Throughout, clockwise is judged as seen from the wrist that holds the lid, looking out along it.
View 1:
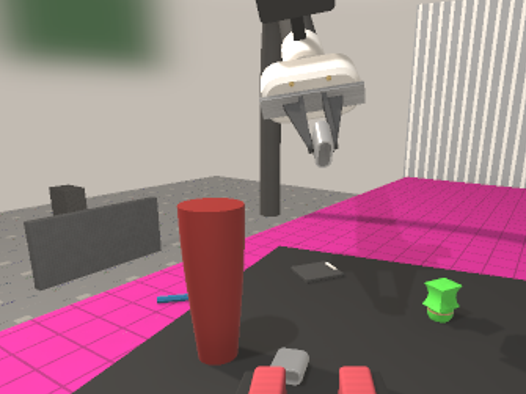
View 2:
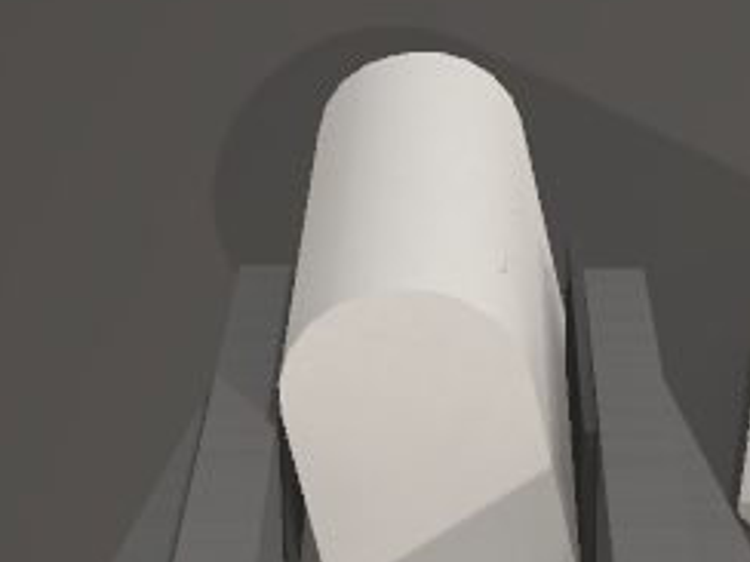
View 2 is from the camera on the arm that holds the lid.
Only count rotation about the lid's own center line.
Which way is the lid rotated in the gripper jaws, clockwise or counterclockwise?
counterclockwise
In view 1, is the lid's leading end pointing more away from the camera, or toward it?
toward
